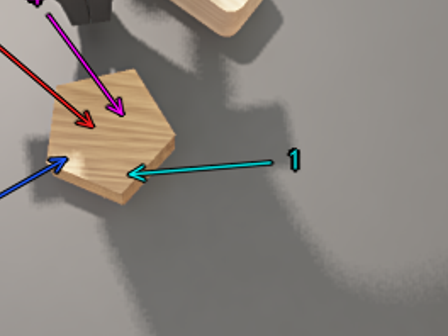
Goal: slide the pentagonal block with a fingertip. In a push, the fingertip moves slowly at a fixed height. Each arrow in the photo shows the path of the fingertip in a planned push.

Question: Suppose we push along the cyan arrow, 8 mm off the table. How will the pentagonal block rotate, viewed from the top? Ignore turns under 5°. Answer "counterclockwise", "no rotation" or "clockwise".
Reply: clockwise

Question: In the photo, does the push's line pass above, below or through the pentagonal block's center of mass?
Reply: Below it

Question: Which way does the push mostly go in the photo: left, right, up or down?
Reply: left

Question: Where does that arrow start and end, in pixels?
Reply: From (270, 162) to (130, 174)
